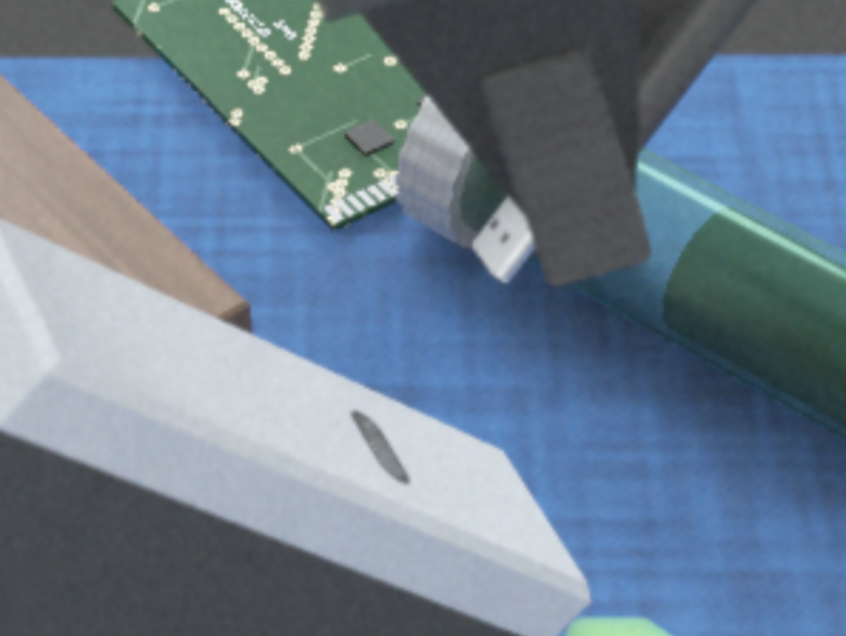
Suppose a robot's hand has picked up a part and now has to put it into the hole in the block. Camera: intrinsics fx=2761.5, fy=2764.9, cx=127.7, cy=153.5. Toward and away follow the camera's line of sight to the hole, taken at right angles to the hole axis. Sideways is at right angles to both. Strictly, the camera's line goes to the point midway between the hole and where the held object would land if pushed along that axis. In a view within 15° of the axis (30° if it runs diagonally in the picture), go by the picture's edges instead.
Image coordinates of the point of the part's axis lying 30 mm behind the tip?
(676, 18)

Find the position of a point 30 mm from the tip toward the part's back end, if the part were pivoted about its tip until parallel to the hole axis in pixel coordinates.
(702, 42)

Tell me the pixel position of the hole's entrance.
(380, 446)

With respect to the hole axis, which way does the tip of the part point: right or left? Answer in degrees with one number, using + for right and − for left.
+7

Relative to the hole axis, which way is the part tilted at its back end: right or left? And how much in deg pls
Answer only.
Left, 7 degrees

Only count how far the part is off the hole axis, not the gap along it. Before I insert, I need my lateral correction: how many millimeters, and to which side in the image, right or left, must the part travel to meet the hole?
4.9 mm, right

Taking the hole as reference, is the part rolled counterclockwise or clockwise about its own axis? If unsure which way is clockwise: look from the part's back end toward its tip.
Clockwise

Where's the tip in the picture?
(488, 264)

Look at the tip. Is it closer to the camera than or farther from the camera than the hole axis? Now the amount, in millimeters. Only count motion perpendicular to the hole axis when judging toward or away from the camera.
Closer, 7.4 mm

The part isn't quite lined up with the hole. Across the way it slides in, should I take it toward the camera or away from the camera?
away

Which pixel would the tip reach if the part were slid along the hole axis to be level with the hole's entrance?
(329, 430)

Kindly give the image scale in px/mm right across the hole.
9.8

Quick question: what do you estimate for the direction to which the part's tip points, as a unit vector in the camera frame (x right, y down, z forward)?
[-0.58, 0.79, 0.19]

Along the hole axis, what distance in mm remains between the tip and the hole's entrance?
23.8 mm

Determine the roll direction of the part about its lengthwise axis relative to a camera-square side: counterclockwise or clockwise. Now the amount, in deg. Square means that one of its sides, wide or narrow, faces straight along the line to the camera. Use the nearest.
Counterclockwise, 26 degrees

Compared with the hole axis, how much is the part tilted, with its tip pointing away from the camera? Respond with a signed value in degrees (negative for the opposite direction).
-6

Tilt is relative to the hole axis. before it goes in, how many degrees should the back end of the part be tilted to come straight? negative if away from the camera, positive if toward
+6°
